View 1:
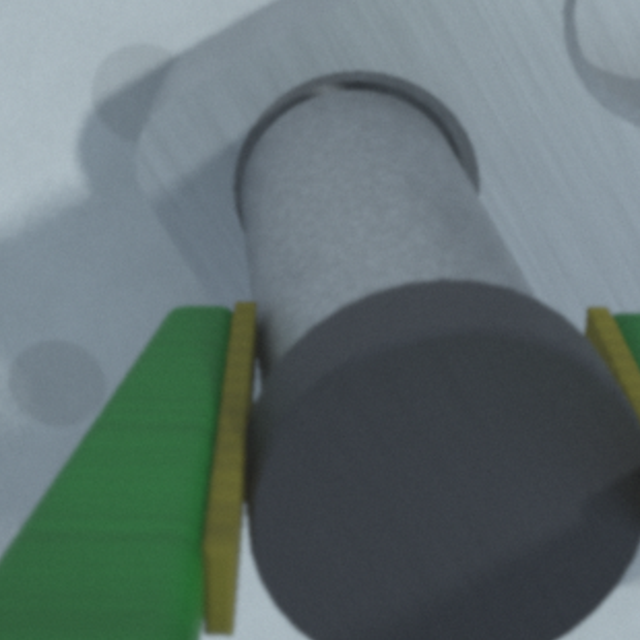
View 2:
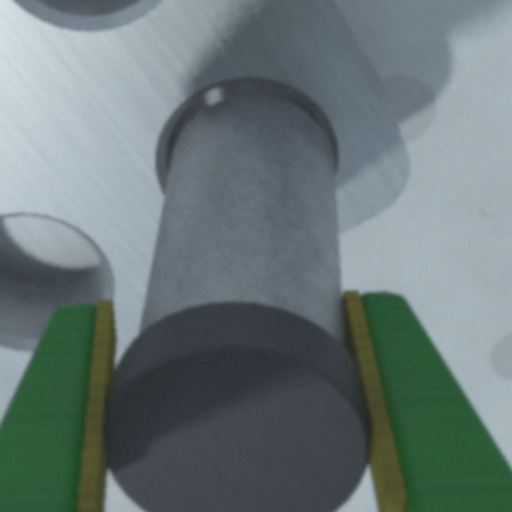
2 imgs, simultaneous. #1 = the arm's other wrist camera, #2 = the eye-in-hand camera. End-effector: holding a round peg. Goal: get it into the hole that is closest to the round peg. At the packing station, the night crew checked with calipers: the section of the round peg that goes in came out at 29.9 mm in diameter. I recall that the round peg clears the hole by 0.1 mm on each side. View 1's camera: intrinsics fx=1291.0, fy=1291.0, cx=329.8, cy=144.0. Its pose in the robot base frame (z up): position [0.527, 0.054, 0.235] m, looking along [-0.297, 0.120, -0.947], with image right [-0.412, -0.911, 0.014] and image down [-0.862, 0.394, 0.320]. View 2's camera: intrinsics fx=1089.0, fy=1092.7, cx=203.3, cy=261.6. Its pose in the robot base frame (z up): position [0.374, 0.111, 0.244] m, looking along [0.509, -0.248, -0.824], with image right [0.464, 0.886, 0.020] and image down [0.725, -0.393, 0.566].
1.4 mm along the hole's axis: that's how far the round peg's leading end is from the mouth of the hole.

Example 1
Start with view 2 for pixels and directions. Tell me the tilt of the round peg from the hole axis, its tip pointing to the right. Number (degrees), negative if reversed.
5

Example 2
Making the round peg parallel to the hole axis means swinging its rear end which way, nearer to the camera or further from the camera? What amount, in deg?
further, 1°

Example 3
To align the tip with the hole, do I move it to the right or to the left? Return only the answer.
left

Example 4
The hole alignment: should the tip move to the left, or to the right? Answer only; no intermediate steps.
left
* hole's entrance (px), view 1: [356, 189]
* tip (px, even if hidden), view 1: [349, 191]
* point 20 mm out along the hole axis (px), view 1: [362, 246]
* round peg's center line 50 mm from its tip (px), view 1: [407, 370]
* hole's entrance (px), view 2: [246, 161]
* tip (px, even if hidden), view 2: [252, 166]
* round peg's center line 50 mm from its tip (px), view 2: [242, 334]
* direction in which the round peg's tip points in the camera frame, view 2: [0.07, -0.56, 0.82]
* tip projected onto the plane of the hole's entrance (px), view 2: [252, 162]
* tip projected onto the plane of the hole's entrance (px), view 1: [349, 188]
